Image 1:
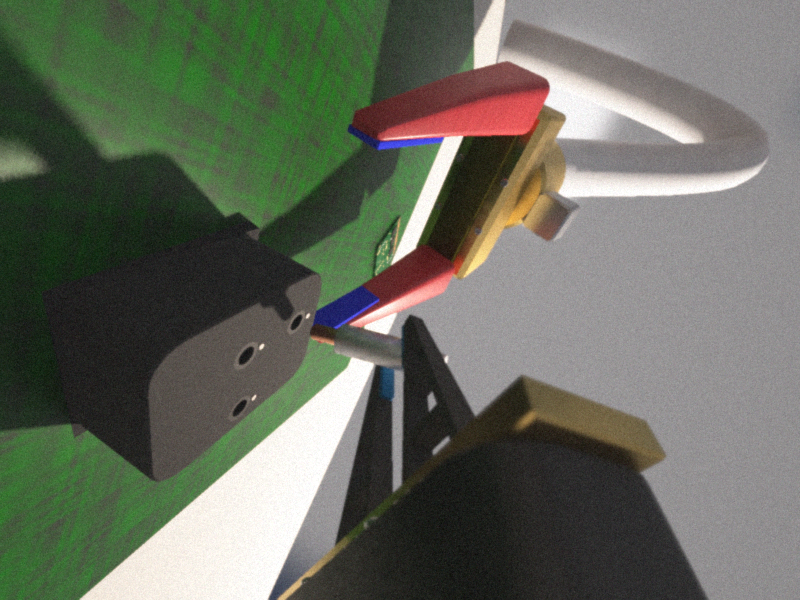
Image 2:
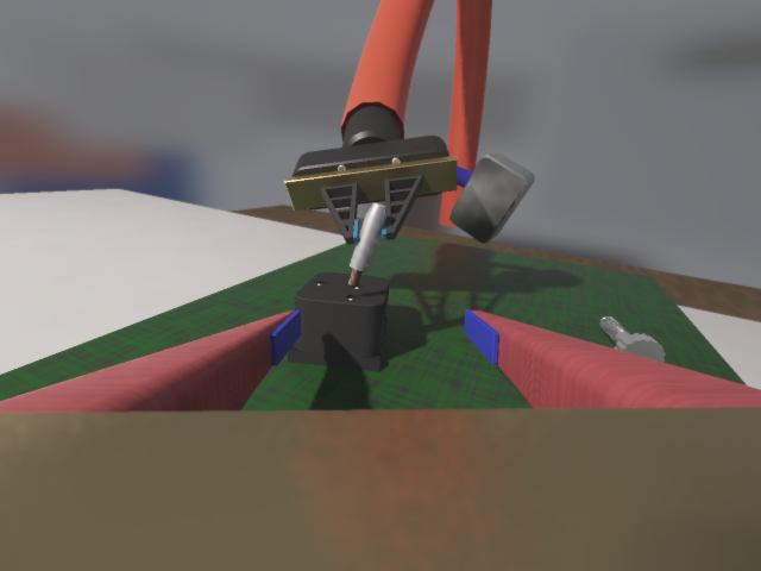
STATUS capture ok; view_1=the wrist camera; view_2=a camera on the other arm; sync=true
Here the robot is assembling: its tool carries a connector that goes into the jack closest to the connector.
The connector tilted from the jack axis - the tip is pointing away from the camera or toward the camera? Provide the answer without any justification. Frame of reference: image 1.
Away
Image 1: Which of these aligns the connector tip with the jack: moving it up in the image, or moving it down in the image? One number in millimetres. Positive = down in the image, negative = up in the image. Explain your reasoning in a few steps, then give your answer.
Tip at (312, 330), jack at (296, 322)
Gap along the axis ≈ 6.6 mm
Pushed straight in, it lands at (297, 321)
Its miss has a component of 1.0 px up in the image
Scale that way ≈ 2.95 px/mm
Offset = 1.0 / 2.95 = 0.3 mm
Answer: +0.3
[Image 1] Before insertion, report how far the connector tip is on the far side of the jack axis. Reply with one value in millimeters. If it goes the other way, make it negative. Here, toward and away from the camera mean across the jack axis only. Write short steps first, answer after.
Image 1: tip at (312, 330), jack at (296, 322)
Image 2: tip at (352, 285), jack at (352, 296)
Let g be the gap along the axis, d the offset away from image 1's camera, and s the offset downward in image 1
s ≈ -0.3 mm
In image 1 it looks 6.2 mm out along the axis: 0.91 g + 0.41 d = 6.2
In image 2 it looks -0.1 mm across the axis (right is positive): -0.77 d - 0.64 s = -0.1
Solving: g = 6.6 mm, d = 0.4 mm
Answer: +0.4
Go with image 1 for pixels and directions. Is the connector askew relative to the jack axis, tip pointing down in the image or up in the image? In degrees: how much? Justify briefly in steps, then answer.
Tip at (312, 330)
30 mm back along its center line: (394, 352)
If it were straight, that would be at (388, 374)
The difference has a component of 21.6 px up in the image
At about 3.14 px/mm, that's 21.6 / 3.14 = 6.9 mm
Its tail end leans asin(6.9 / 30) = 13° that way, so its tip points down in the image
Answer: 13° down
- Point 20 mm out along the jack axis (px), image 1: (344, 350)
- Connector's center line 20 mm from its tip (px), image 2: (363, 252)
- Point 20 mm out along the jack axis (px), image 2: (354, 261)
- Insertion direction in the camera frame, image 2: [-0.08, 0.96, 0.26]
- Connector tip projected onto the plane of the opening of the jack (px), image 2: (352, 296)
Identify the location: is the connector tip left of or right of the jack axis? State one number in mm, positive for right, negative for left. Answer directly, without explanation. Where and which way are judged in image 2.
-0.1
